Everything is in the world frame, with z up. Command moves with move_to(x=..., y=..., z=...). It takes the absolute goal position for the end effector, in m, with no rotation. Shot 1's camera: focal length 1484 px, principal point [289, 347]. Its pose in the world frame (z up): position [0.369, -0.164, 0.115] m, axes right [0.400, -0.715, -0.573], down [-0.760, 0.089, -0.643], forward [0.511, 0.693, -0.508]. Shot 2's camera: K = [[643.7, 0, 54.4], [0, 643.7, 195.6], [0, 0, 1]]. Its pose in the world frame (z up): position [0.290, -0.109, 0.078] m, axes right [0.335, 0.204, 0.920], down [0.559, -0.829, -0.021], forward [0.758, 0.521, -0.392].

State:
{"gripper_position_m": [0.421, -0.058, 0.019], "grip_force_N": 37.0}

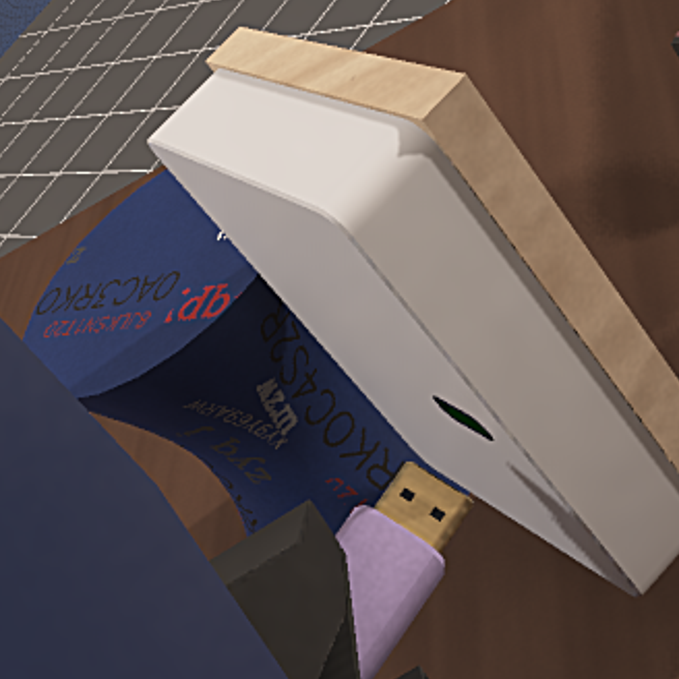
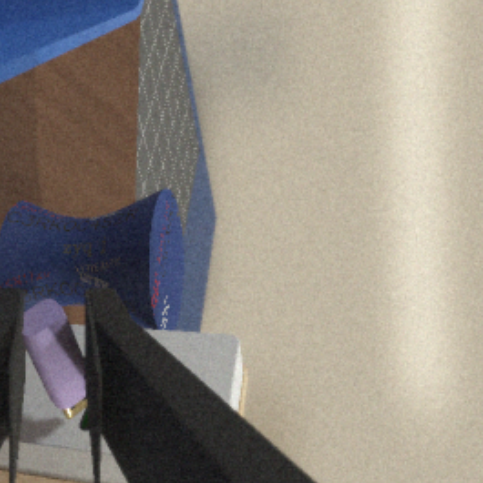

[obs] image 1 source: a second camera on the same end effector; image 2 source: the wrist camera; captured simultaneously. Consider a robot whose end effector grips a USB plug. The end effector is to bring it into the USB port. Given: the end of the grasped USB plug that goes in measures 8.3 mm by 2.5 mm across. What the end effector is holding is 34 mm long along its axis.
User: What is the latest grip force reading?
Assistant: 37.0 N
